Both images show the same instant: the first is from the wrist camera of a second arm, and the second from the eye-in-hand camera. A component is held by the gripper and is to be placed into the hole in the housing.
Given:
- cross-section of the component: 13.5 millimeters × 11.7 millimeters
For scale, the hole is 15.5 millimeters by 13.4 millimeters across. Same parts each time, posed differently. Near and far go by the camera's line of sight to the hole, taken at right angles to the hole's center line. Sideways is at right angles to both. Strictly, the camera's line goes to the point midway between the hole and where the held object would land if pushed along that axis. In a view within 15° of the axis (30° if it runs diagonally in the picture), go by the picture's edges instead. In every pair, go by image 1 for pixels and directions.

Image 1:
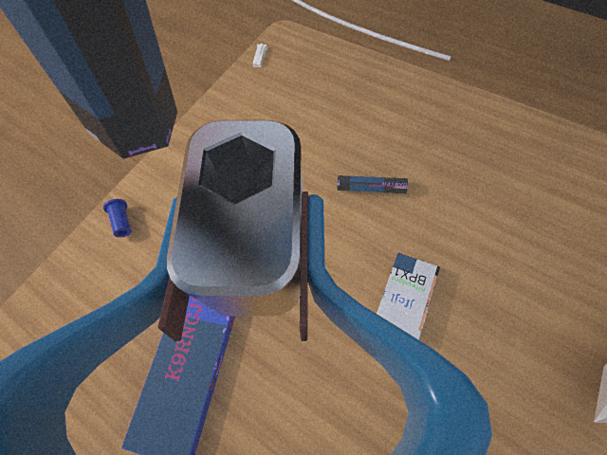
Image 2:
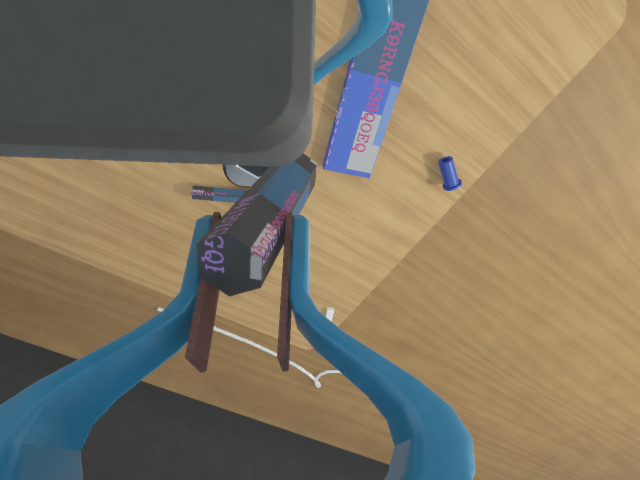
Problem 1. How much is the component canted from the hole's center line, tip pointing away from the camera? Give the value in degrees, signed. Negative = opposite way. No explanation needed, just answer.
7
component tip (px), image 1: [135, 122]
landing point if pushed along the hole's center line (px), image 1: [166, 167]
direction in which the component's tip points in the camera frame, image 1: [-0.17, 0.36, 0.92]

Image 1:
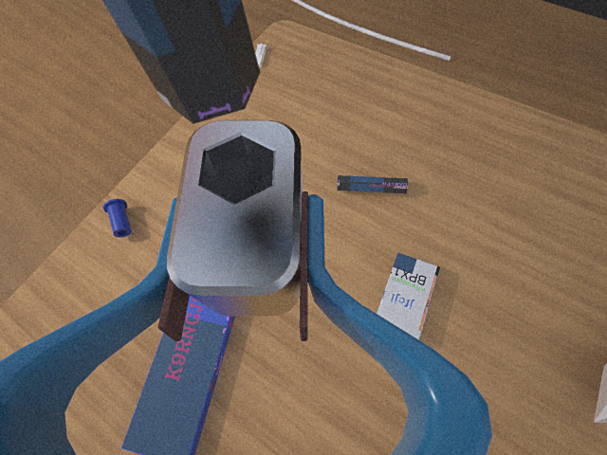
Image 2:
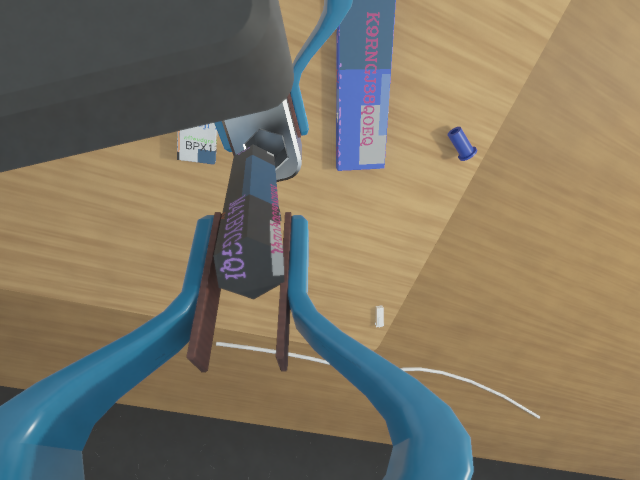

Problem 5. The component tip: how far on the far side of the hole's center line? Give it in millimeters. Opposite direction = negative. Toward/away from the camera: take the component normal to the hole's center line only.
-2

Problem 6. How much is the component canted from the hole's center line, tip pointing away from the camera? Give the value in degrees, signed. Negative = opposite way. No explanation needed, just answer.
-5
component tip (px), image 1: [211, 86]
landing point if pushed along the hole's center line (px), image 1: [242, 173]
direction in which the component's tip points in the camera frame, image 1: [0.09, 0.46, 0.88]

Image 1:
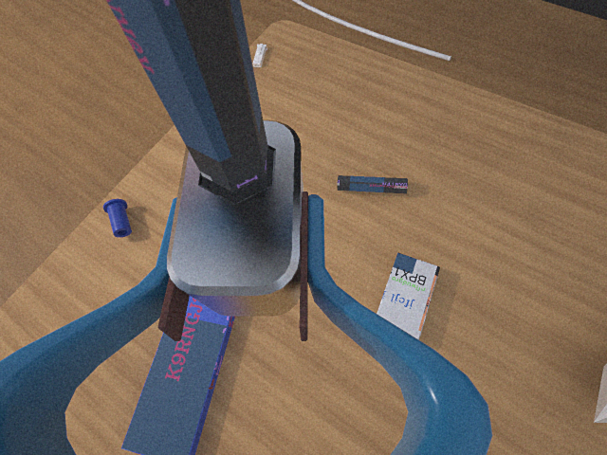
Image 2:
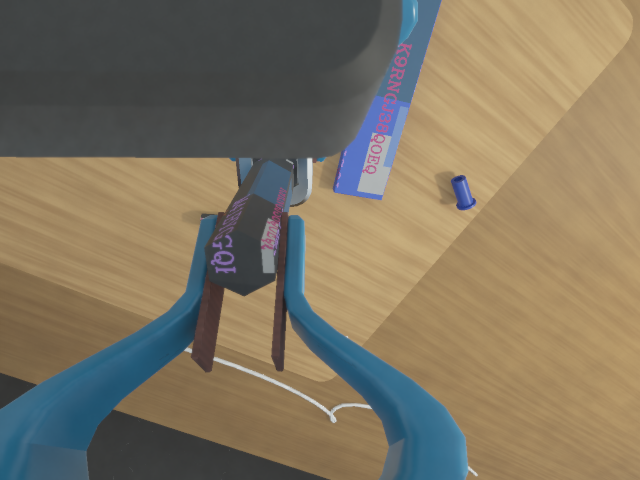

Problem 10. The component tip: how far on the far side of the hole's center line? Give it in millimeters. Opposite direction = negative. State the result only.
0

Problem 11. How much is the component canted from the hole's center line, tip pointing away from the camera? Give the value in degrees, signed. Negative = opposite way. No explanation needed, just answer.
0
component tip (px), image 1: [235, 160]
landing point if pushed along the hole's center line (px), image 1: [238, 166]
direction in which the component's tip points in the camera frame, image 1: [0.00, 0.40, 0.92]

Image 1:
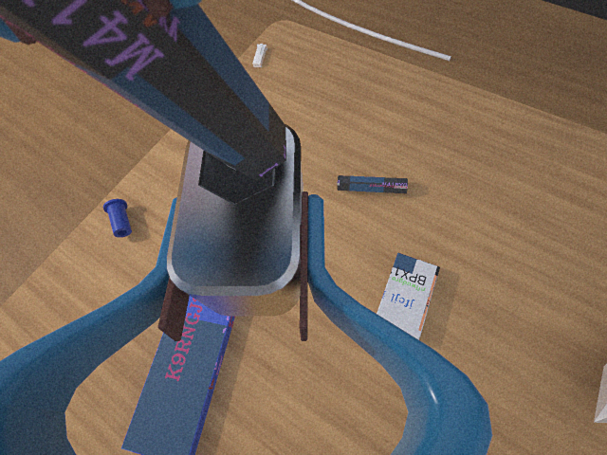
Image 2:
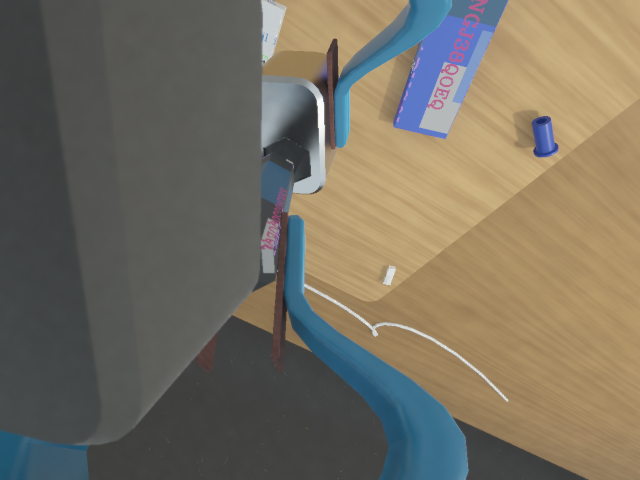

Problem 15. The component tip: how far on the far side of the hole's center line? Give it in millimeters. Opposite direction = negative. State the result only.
2

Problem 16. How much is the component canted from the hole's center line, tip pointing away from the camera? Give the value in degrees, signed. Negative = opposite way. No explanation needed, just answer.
11
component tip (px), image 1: [256, 146]
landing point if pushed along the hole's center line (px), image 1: [258, 153]
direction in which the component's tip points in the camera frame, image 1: [0.22, 0.14, 0.97]

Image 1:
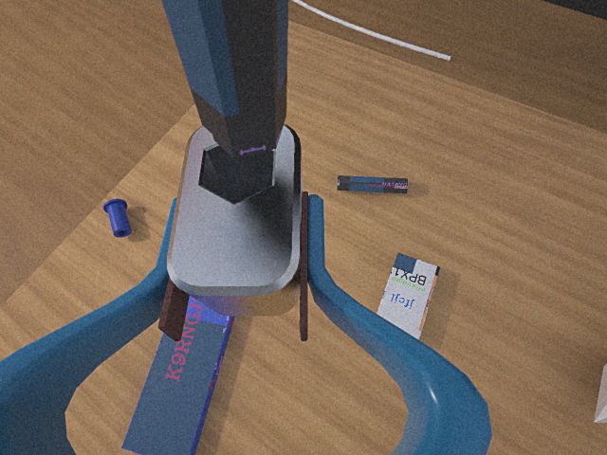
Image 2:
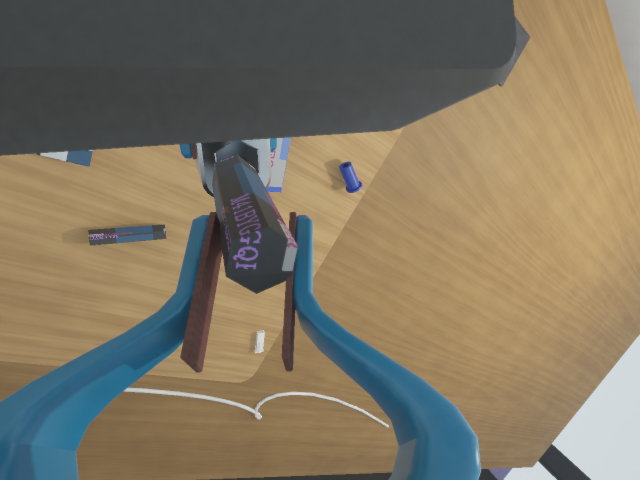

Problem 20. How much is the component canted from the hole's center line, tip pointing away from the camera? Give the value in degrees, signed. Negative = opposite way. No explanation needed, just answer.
2
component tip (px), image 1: [246, 123]
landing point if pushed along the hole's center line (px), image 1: [257, 164]
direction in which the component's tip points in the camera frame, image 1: [-0.08, 0.39, 0.92]

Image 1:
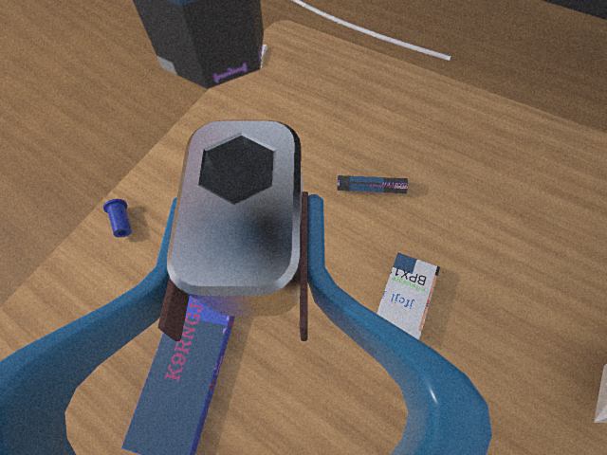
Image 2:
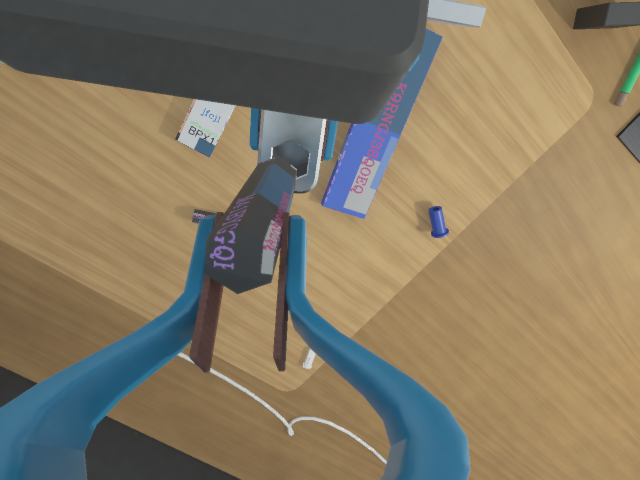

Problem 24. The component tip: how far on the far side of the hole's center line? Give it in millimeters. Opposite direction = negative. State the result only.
-1

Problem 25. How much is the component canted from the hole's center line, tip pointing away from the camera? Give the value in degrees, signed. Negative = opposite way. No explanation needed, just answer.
-2
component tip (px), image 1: [214, 49]
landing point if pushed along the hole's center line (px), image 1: [249, 166]
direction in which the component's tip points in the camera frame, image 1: [-0.02, 0.44, 0.90]
